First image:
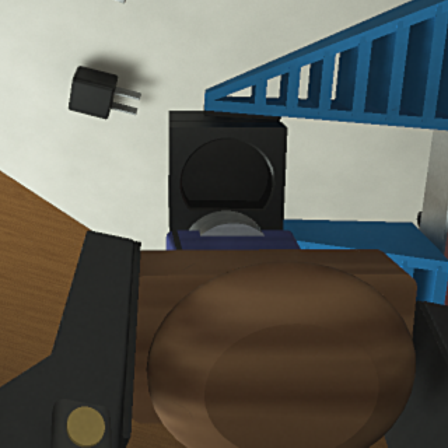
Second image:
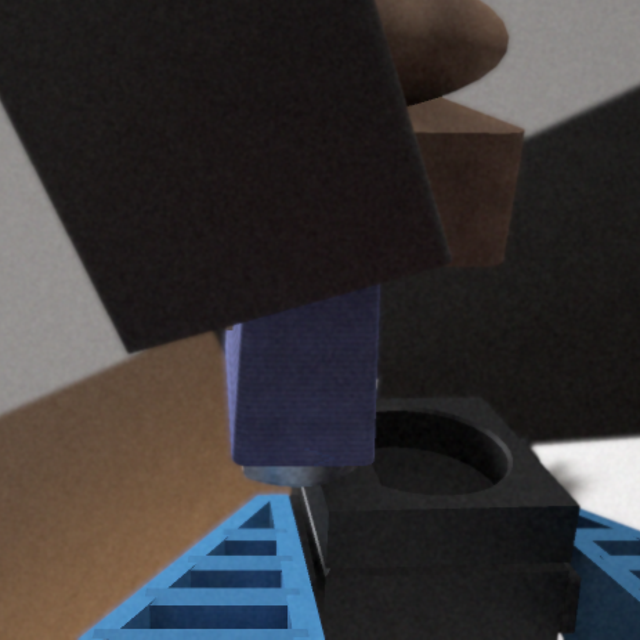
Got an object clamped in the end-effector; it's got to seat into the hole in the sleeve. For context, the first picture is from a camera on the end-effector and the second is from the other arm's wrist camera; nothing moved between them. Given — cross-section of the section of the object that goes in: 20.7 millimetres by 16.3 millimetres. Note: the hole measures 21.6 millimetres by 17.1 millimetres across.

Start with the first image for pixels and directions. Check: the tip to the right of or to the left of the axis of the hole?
left
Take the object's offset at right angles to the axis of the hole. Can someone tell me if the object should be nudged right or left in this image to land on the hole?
It should be nudged right.
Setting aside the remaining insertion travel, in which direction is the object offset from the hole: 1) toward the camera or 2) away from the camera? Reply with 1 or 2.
2
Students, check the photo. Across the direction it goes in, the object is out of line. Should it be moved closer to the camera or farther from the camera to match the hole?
Closer
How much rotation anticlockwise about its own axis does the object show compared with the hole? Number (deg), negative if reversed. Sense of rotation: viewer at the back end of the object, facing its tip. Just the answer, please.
-1
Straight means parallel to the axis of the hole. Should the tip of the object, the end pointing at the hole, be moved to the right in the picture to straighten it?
Yes
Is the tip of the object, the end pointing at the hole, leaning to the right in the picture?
No
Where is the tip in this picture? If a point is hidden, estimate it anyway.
[223, 249]
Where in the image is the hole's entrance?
[227, 183]
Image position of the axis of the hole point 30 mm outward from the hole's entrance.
[245, 232]
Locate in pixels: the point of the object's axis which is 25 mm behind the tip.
[248, 301]
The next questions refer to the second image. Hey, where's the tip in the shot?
[286, 438]
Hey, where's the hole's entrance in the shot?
[417, 445]
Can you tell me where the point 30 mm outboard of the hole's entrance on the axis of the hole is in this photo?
[438, 209]
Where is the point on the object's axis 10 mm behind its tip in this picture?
[290, 367]
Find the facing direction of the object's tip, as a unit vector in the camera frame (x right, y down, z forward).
[-0.02, 0.93, 0.37]
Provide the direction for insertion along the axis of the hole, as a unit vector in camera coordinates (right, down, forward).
[0.00, 0.96, 0.29]
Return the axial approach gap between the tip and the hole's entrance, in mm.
1.0
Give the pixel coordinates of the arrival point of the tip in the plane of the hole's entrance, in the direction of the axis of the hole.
[286, 445]
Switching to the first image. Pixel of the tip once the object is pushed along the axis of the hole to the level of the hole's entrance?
[223, 248]
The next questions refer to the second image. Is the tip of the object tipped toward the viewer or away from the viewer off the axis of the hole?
away
